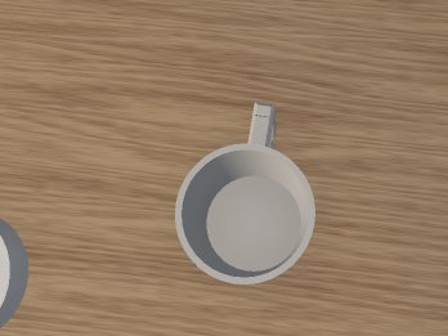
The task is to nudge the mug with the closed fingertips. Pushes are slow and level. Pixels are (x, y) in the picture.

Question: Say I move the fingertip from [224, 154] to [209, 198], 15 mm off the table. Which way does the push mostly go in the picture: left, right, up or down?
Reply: down

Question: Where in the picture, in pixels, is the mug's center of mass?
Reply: [252, 209]

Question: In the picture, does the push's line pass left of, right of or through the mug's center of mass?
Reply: Left of it

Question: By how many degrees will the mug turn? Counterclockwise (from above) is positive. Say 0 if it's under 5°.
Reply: 15
